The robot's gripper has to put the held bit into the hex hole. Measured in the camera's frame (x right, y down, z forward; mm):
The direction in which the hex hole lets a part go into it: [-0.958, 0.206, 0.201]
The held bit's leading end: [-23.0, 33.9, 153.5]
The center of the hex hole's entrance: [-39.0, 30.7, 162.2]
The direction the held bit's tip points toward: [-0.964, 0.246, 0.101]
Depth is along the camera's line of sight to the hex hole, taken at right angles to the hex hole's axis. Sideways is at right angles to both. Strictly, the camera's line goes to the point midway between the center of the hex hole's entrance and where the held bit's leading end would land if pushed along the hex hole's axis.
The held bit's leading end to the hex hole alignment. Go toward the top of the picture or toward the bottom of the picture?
Up
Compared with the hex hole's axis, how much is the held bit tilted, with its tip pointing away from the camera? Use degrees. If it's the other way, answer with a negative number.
-5
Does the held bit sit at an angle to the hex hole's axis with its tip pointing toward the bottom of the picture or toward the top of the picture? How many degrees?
3 degrees down
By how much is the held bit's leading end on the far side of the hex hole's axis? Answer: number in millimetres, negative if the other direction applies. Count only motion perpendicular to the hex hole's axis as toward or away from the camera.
-4.4
